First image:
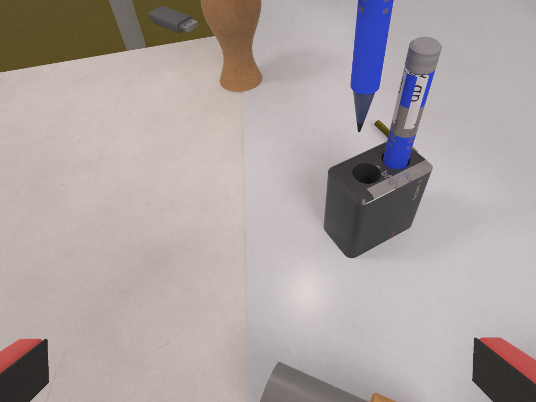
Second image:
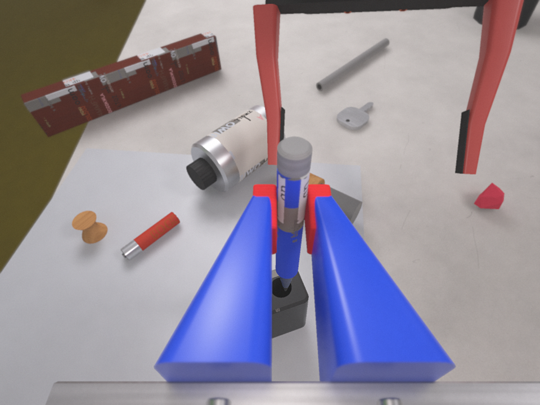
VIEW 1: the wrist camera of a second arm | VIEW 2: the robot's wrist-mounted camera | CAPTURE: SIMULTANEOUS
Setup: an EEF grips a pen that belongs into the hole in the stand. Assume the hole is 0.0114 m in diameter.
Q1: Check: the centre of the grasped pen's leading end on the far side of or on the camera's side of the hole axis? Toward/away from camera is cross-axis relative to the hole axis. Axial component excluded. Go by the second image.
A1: Camera's side
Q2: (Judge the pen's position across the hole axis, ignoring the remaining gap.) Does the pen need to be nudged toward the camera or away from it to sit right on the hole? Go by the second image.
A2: Away from it
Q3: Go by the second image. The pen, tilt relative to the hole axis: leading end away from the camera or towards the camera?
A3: Towards
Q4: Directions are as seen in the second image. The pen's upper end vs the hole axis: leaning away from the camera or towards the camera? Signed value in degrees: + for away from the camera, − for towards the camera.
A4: 2
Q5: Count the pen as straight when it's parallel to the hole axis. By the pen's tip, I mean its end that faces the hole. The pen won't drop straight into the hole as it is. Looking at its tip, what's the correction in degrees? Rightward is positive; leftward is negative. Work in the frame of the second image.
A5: +2°
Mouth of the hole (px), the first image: x=366, y=173
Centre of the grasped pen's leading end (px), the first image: x=359, y=131
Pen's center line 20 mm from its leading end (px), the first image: x=364, y=88
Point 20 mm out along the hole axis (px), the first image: x=373, y=135
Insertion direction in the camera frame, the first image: [0.06, 0.64, 0.76]
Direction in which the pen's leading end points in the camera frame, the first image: [0.09, 0.61, 0.79]
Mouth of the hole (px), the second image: x=281, y=287
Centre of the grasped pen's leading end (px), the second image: x=285, y=290
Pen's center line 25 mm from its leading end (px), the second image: x=287, y=263
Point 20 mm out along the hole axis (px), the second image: x=280, y=270
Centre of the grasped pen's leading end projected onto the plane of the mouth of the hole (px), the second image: x=285, y=302
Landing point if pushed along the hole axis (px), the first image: x=354, y=160
